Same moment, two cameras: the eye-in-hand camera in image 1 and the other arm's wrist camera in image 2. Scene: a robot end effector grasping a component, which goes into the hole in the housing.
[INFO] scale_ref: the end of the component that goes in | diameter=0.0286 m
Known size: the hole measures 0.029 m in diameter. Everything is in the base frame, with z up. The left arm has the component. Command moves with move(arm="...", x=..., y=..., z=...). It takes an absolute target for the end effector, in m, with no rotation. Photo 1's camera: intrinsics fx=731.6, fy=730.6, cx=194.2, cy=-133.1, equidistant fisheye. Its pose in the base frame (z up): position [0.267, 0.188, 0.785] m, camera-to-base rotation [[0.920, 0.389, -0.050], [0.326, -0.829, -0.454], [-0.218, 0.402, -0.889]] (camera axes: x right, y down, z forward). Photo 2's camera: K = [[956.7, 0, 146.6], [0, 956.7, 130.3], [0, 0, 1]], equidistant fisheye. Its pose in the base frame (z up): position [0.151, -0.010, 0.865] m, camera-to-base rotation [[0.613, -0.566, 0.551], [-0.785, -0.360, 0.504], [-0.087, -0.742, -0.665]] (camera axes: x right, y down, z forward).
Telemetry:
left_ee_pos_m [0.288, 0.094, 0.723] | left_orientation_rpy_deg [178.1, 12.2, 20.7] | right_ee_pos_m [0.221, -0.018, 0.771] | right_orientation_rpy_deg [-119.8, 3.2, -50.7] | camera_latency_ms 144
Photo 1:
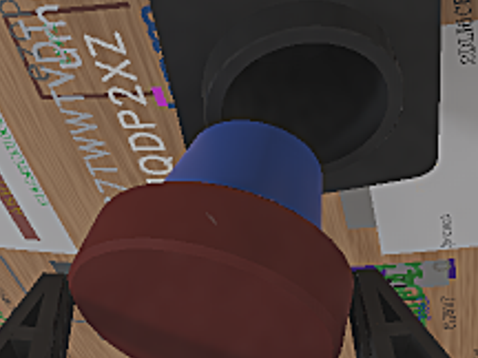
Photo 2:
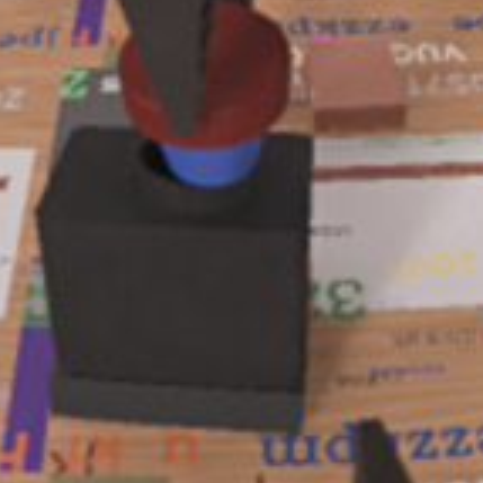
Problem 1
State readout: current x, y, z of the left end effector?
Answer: [0.288, 0.094, 0.723]
